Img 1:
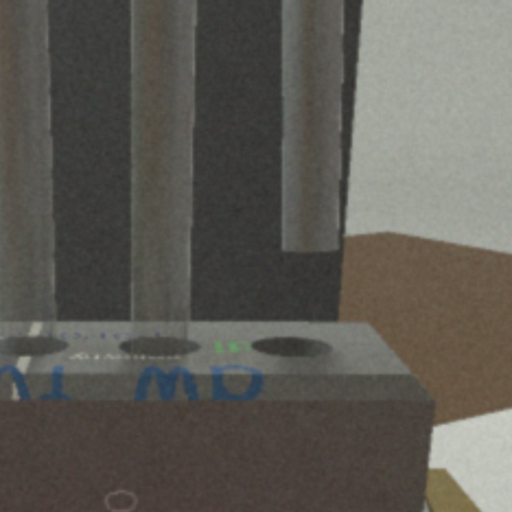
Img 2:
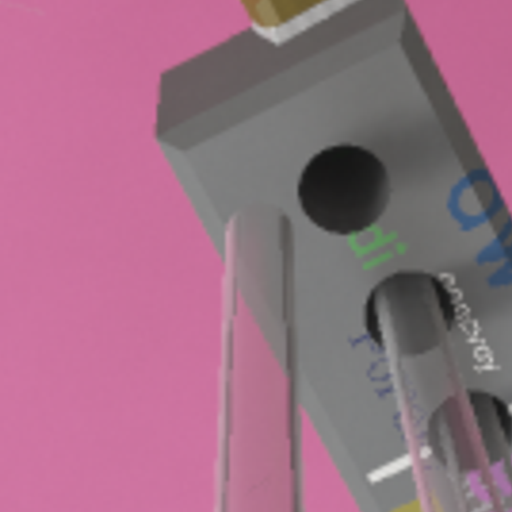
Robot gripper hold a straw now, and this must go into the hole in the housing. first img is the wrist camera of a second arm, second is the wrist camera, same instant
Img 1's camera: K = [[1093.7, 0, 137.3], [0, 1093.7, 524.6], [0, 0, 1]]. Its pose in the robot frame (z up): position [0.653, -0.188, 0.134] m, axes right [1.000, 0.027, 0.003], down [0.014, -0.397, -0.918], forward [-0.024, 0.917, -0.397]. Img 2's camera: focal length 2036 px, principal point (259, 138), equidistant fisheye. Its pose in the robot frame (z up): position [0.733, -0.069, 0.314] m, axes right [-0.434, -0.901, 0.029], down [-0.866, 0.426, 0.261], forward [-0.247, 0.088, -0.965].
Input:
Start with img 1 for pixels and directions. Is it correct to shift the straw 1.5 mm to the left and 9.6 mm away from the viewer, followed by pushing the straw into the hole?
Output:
Not yet. That move goes the wrong way. Tilt the straw's rear end 3 deg to the right and 3 deg toward the viewer, pivoting on its tip. Shift the straw 1.5 mm to the left and 9.6 mm toward the viewer. Then slide it straight in.
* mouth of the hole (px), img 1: (291, 346)
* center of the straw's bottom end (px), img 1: (310, 249)
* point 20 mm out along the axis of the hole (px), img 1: (301, 177)
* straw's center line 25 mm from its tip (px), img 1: (313, 34)
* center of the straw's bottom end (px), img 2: (259, 234)
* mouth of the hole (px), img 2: (344, 189)
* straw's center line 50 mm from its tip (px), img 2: (259, 458)
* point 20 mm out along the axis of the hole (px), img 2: (357, 247)
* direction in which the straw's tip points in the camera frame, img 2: [0.00, -0.32, 0.95]
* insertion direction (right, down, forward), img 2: [-0.03, -0.26, 0.96]
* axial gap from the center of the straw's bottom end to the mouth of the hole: 10.4 mm
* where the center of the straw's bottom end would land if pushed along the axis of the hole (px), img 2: (257, 204)
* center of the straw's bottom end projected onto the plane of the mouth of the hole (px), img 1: (304, 329)
